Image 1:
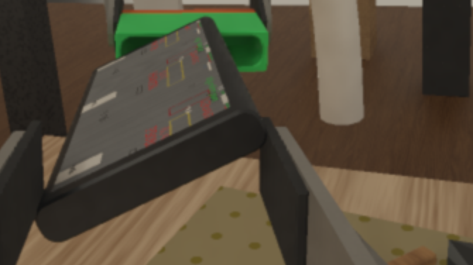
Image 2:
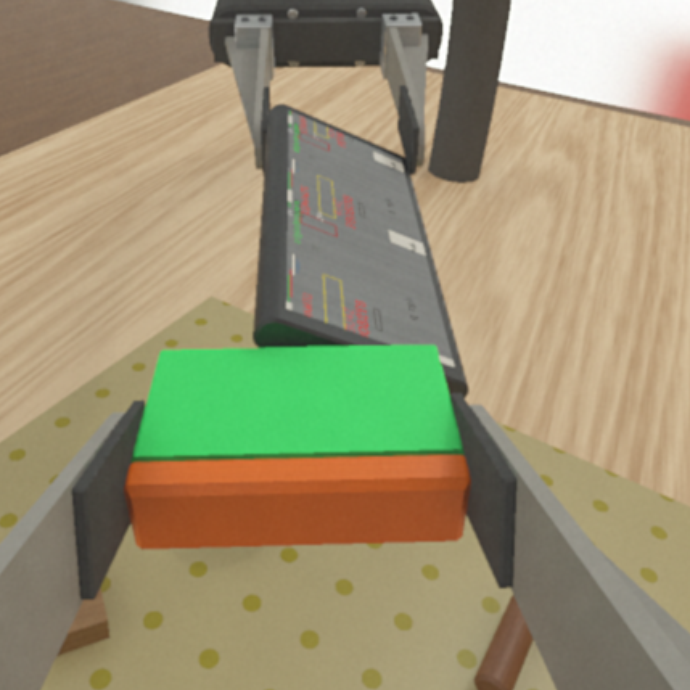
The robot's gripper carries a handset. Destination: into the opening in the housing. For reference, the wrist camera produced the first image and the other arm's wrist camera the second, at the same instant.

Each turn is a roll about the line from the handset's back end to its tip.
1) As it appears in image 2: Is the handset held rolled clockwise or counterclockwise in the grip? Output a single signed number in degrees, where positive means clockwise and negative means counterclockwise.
25.8

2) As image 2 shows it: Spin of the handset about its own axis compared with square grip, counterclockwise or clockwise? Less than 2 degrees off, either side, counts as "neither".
clockwise

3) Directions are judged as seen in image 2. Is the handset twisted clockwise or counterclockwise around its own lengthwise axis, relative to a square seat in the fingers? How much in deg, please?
clockwise, 25.8 degrees

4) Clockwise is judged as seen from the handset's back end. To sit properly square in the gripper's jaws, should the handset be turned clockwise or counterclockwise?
clockwise
